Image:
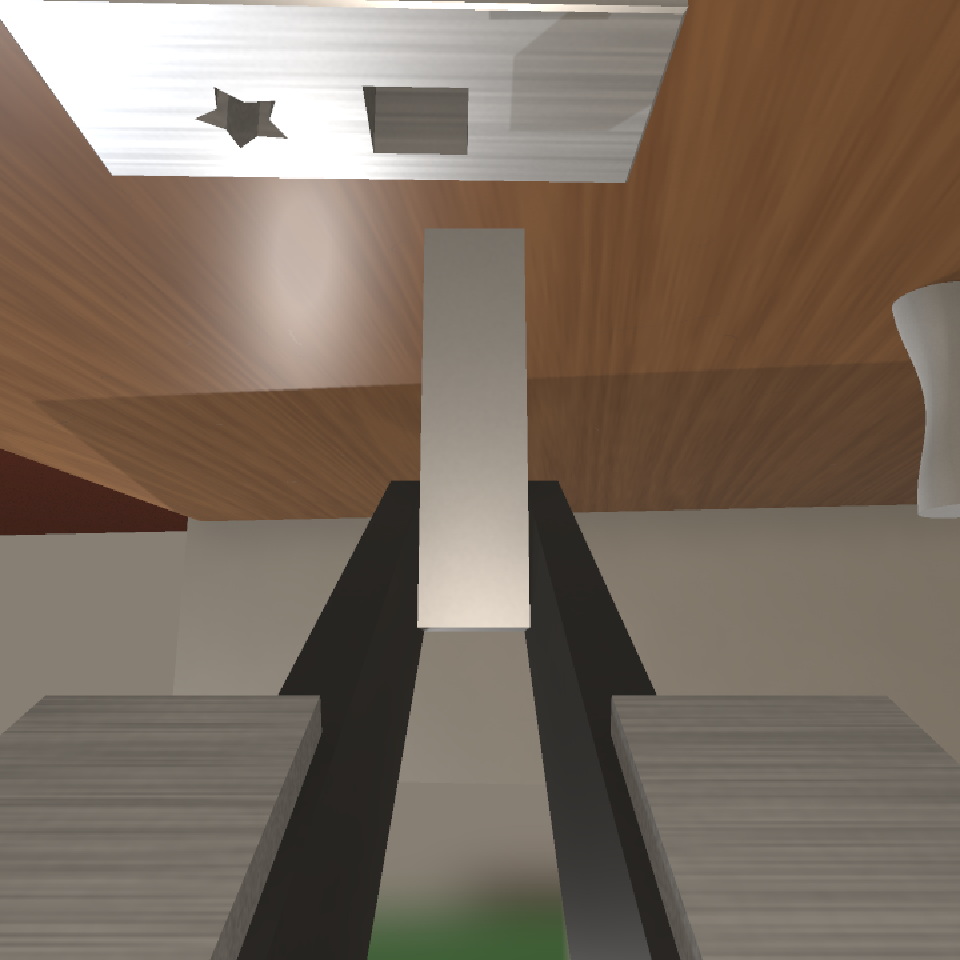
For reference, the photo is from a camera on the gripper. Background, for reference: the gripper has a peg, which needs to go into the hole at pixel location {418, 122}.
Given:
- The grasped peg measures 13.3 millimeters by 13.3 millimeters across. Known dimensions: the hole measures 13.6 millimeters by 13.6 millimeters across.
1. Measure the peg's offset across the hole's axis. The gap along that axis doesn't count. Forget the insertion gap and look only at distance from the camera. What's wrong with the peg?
Too far from the camera.
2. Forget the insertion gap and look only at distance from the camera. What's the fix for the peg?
Move it toward the camera.
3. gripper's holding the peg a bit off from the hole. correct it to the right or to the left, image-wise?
to the left
